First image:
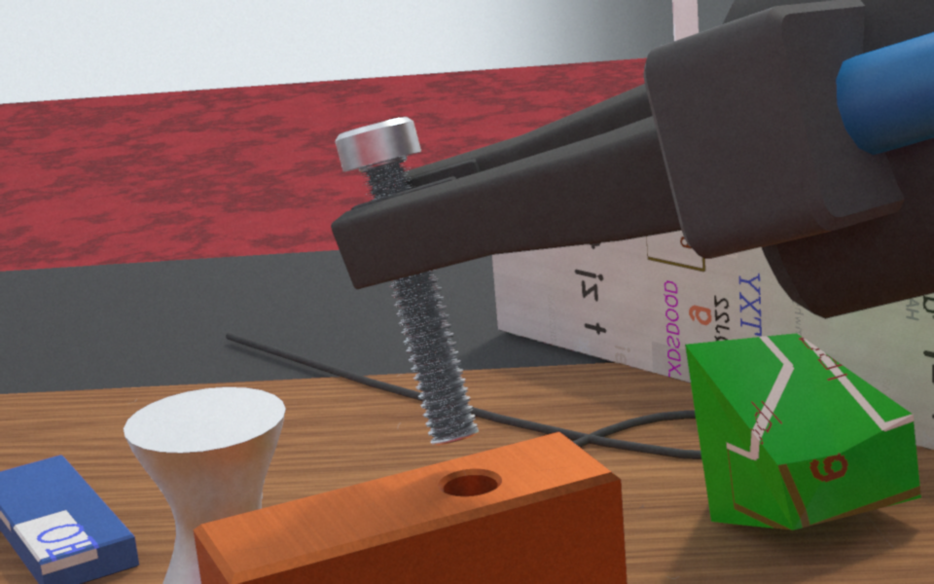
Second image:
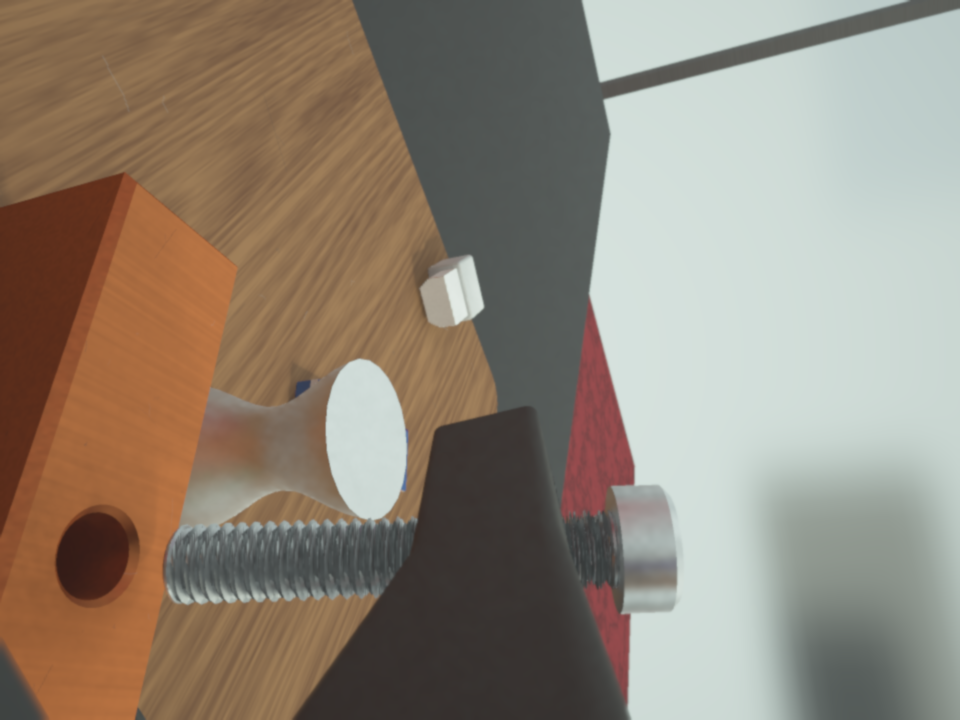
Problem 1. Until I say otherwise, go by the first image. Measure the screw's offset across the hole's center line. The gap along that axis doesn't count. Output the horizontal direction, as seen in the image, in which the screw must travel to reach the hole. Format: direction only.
right
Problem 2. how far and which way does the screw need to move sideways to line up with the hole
2 mm right
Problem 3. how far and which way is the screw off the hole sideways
2 mm left
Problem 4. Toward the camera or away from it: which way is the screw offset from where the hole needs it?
Away
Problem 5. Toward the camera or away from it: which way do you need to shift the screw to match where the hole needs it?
Toward
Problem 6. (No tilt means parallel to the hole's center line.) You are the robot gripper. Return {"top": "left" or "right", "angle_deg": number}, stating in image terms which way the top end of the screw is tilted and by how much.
{"top": "left", "angle_deg": 9}
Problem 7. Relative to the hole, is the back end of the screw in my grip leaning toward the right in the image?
No
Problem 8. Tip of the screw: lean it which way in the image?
Left
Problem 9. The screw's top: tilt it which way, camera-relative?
Toward the camera.
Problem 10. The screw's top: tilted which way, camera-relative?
Away from the camera.
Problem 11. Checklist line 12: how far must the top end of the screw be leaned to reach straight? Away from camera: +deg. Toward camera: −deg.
-16°
